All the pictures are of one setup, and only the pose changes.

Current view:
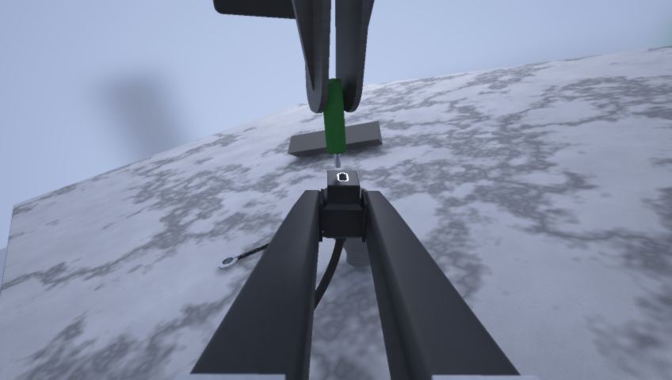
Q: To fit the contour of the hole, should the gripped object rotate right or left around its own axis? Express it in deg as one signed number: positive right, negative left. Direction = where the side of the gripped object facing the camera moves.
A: 2
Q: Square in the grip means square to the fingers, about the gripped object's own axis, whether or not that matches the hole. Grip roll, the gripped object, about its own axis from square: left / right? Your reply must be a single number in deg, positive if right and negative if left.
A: -19
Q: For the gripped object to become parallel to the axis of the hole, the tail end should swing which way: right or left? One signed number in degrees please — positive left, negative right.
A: -5
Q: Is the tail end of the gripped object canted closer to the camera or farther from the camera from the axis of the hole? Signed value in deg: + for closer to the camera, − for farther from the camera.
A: 3
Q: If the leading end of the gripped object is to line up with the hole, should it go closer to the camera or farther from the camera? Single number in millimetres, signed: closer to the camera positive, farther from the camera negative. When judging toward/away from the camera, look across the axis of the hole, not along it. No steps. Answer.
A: 2.8
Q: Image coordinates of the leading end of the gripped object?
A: (337, 164)

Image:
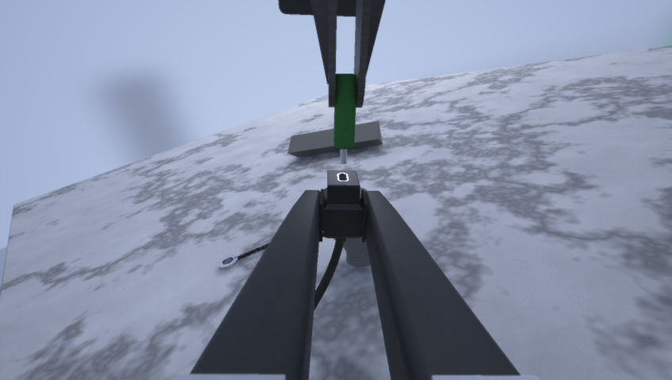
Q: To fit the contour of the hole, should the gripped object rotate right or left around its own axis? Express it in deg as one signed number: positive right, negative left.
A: 0
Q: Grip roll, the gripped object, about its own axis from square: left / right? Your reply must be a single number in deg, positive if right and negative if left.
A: 0
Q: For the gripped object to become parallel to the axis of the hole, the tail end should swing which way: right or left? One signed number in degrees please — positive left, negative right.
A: 0
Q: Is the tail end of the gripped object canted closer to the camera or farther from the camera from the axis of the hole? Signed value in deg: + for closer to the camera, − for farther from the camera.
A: 0
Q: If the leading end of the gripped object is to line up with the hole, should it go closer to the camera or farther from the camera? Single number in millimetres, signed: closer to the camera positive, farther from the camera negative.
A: 0.0
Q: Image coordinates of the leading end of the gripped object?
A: (343, 161)

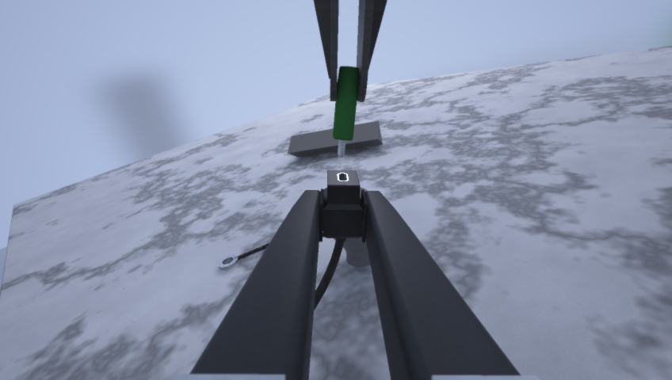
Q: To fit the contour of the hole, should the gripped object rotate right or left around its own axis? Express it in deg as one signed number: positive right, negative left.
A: 0
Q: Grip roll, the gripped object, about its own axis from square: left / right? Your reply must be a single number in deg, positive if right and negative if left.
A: 0
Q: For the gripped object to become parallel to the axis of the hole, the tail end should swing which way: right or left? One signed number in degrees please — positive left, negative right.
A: 4
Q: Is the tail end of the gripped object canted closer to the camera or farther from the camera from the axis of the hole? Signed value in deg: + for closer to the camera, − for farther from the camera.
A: -7
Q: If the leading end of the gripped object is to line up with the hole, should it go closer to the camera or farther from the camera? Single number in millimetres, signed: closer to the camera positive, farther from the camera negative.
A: 0.8
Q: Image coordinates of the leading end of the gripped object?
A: (340, 155)

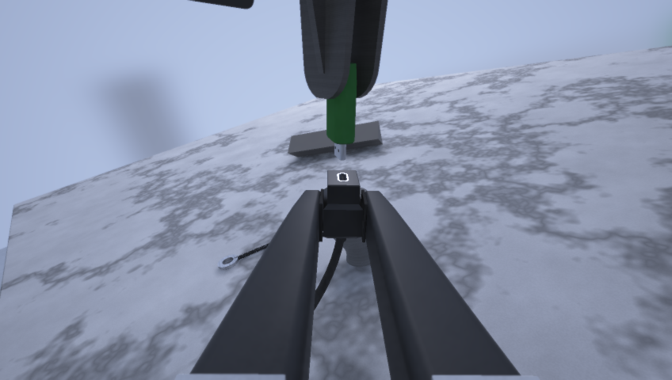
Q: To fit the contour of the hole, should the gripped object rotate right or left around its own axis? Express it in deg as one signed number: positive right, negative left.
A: -17
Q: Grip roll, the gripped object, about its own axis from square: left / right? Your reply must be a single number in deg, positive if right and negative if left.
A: -20
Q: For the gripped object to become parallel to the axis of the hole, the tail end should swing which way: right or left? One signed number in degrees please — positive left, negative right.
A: 0
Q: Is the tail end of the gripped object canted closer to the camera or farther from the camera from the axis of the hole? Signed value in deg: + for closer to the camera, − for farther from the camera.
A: 2
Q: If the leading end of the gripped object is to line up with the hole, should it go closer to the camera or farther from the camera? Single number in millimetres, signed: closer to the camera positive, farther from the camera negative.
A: -7.5
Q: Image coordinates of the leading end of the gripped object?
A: (339, 157)

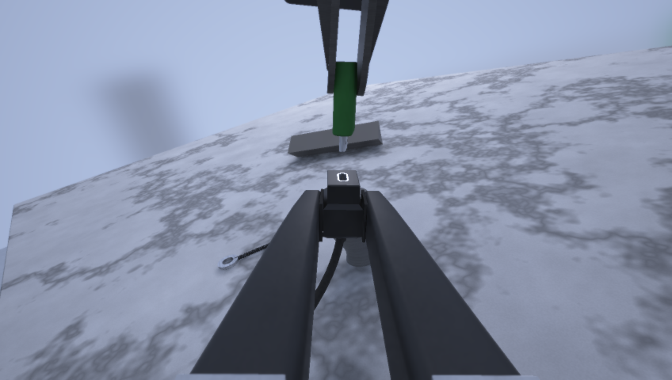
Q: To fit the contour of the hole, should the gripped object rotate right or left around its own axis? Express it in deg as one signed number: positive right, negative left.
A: 11
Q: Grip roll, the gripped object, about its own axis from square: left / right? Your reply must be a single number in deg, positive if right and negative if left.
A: -11
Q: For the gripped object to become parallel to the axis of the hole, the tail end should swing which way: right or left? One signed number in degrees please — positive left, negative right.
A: 1
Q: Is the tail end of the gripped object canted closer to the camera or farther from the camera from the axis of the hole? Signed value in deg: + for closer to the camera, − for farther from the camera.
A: 0
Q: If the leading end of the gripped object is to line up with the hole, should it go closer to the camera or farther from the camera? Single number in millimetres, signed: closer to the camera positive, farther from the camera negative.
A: 2.5
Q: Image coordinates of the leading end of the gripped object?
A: (343, 149)

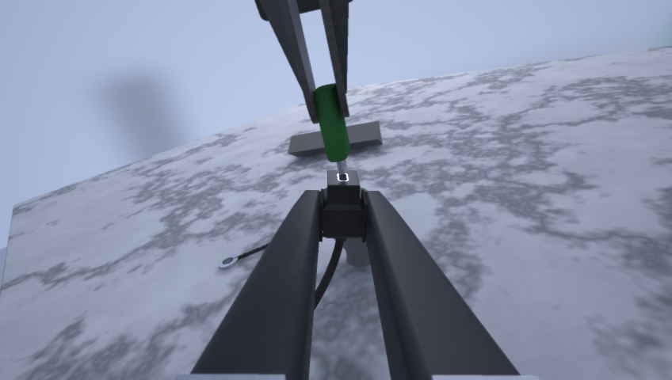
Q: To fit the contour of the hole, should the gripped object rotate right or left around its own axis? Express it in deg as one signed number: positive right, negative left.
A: 13
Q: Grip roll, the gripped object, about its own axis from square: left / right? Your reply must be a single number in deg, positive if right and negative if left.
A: -11
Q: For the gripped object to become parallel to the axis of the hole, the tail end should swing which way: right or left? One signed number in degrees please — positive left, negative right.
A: -13
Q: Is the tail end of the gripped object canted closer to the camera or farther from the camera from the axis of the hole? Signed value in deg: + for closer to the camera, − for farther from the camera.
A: 4
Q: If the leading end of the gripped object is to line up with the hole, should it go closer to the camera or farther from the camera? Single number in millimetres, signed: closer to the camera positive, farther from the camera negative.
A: -1.5
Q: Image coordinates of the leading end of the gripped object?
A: (343, 171)

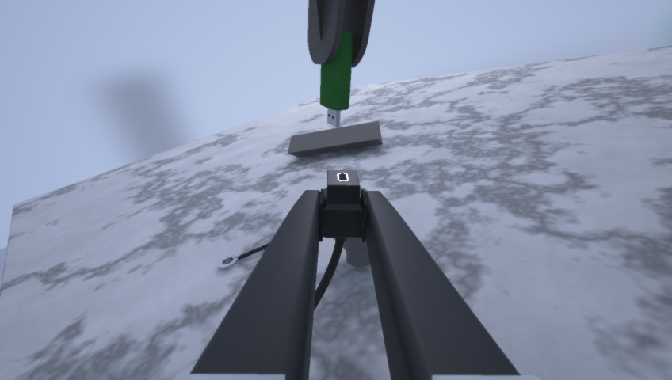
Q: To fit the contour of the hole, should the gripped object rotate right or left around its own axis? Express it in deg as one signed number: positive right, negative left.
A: -26
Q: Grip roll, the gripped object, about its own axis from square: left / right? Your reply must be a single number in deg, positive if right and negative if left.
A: 0
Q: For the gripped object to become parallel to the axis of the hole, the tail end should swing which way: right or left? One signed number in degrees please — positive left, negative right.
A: 2
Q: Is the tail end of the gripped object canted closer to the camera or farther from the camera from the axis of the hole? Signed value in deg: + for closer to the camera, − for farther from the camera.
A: 3
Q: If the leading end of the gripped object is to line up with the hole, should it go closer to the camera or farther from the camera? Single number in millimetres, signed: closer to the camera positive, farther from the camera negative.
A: 3.4
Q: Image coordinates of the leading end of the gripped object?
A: (333, 124)

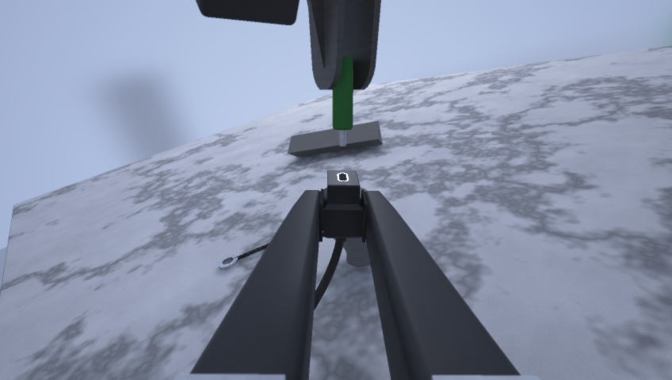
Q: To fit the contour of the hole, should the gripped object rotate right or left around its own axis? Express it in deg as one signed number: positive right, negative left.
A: 5
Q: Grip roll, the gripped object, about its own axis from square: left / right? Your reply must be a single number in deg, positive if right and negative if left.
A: -30
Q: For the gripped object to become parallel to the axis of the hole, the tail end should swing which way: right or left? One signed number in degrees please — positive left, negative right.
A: -1
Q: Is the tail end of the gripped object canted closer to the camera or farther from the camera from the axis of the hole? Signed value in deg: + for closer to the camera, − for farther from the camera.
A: -5
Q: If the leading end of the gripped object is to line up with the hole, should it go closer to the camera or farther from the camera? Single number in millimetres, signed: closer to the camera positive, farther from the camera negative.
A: 5.2
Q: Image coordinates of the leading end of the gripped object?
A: (342, 145)
